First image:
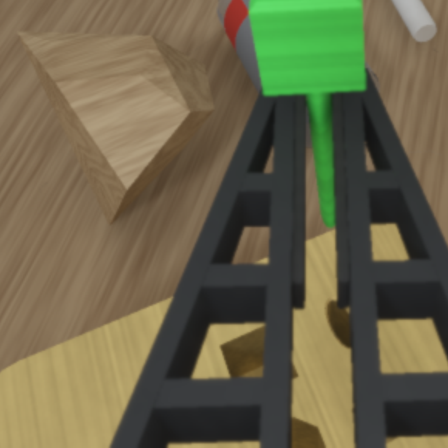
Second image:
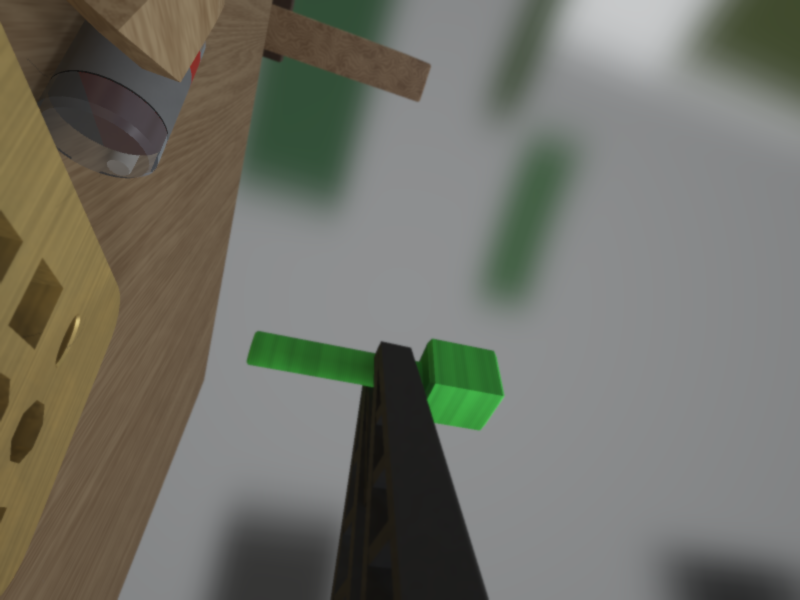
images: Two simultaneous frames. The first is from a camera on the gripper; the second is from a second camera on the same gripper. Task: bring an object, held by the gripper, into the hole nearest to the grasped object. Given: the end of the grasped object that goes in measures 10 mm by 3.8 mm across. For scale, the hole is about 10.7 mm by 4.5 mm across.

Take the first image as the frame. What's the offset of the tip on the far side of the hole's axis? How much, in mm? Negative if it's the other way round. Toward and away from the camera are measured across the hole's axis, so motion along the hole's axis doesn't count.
5.7
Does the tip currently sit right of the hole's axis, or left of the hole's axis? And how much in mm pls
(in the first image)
left, 2.6 mm
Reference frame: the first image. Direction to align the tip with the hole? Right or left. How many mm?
right, 2.6 mm
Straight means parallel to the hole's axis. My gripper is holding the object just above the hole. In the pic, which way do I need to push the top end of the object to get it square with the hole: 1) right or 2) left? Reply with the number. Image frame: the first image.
1
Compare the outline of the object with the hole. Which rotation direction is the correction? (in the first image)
Counterclockwise
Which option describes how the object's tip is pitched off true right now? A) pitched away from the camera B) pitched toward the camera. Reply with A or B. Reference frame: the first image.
A
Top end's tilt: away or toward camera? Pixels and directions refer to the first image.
toward
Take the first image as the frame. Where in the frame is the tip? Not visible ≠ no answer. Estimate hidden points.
(330, 204)
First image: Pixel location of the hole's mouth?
(341, 322)
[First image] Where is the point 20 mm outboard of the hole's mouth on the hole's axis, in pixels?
(343, 274)
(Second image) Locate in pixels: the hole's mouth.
(68, 340)
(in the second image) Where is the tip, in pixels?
(250, 346)
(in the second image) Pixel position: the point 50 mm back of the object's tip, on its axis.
(459, 385)
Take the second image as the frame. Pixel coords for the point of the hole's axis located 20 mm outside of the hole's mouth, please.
(172, 359)
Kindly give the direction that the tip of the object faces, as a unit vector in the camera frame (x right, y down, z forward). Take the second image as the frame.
[-0.96, -0.20, -0.18]
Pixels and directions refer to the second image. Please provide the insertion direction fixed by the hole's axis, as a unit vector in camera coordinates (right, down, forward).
[-0.94, -0.23, -0.24]
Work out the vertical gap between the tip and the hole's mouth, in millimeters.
34.9 mm
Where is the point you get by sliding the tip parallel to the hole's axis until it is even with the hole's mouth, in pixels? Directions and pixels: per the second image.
(80, 312)
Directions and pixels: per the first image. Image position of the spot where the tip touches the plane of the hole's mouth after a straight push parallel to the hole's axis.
(329, 295)
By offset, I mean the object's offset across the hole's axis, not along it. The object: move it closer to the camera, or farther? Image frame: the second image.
Closer
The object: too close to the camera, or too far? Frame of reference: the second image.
Too far
